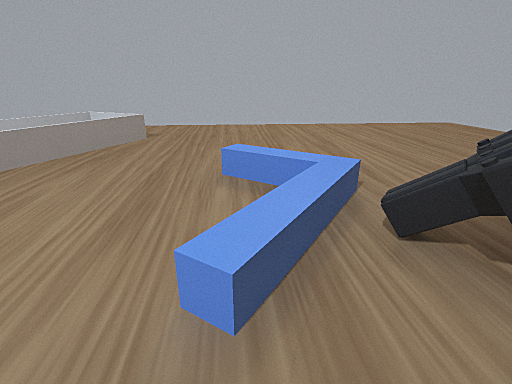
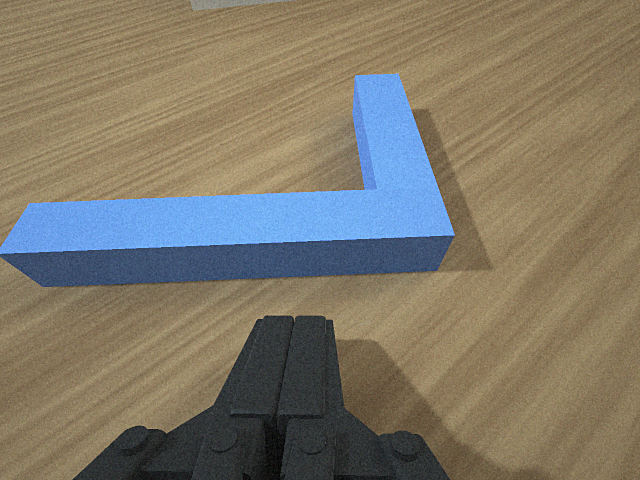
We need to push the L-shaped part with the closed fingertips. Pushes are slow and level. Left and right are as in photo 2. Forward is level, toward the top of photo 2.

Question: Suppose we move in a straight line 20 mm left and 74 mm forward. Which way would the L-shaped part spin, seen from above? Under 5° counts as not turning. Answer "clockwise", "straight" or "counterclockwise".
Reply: clockwise

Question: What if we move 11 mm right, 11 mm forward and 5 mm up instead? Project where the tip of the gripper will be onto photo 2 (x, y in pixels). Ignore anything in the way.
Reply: (331, 304)
